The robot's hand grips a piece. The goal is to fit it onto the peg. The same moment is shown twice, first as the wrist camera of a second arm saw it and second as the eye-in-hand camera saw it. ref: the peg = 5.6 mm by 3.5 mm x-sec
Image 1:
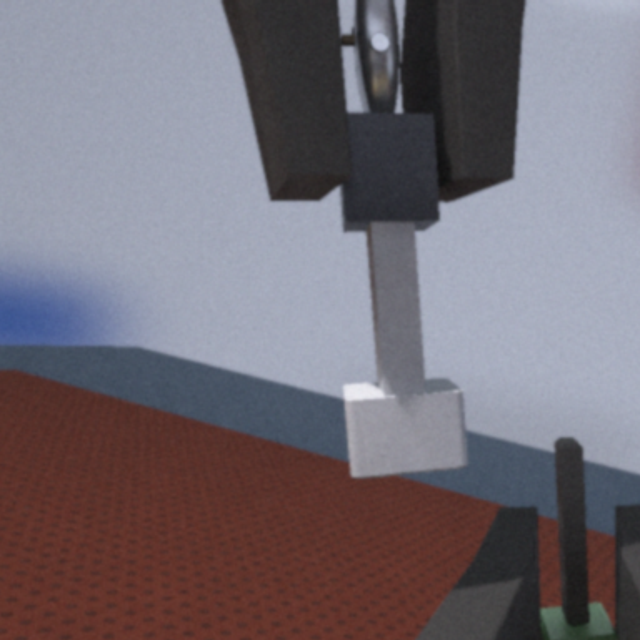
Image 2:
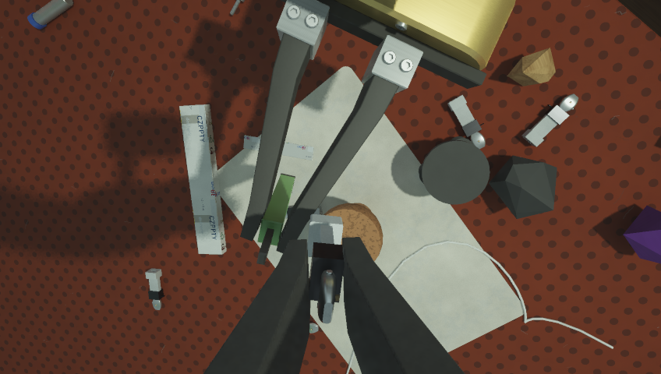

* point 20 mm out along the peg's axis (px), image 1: [562, 306]
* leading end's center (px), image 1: [405, 460]
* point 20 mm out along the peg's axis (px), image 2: [253, 283]
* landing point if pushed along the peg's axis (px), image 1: [407, 484]
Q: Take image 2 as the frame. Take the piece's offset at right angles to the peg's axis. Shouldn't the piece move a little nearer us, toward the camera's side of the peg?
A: No
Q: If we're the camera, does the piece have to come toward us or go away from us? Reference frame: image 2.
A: away from us
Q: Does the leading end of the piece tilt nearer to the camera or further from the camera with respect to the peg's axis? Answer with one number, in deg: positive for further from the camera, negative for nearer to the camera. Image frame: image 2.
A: 0
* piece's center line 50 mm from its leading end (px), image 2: [327, 301]
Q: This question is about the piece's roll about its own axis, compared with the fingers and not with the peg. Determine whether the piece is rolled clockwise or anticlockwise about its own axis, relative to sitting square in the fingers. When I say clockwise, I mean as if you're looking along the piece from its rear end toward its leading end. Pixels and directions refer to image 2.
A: clockwise
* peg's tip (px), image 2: [261, 259]
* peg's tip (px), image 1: [568, 439]
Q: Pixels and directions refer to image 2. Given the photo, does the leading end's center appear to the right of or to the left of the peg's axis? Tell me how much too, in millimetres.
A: right, 24.3 mm
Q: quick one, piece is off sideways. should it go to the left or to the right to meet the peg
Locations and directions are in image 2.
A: to the left
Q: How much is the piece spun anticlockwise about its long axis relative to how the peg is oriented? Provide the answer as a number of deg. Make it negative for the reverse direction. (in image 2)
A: +7
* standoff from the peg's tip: 3.0 mm
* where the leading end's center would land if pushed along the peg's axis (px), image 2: [324, 229]
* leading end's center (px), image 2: [324, 232]
